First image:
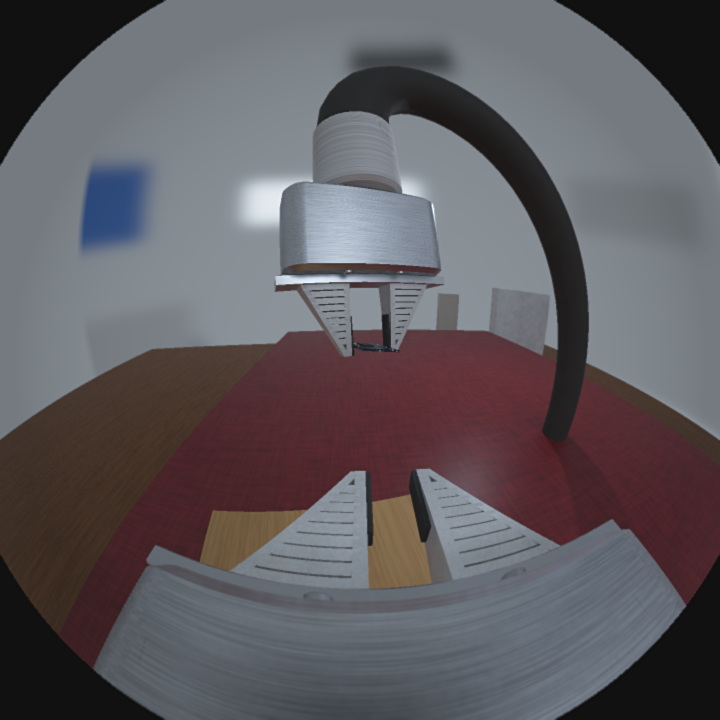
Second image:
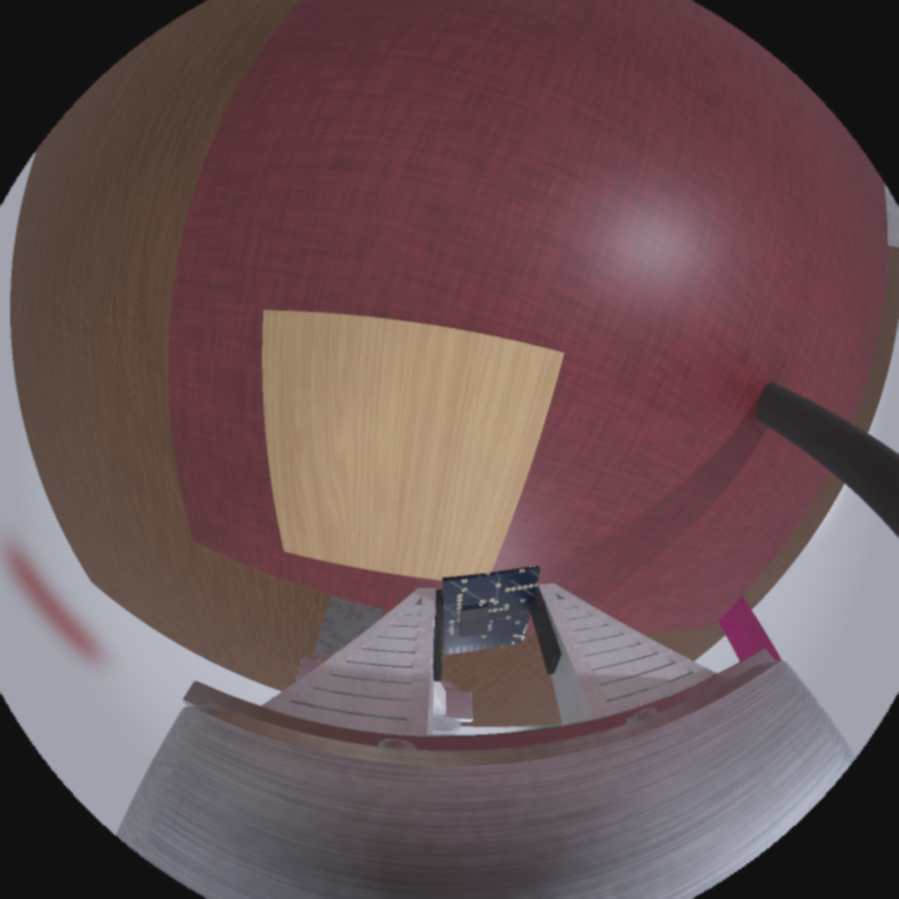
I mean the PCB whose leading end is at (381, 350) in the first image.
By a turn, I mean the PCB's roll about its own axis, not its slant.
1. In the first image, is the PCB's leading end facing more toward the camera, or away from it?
toward
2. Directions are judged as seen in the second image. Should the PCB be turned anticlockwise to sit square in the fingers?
no
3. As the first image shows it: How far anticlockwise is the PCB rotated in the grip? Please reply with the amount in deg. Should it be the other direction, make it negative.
-8
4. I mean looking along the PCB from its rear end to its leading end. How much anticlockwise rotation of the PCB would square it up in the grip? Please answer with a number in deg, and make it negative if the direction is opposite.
-8
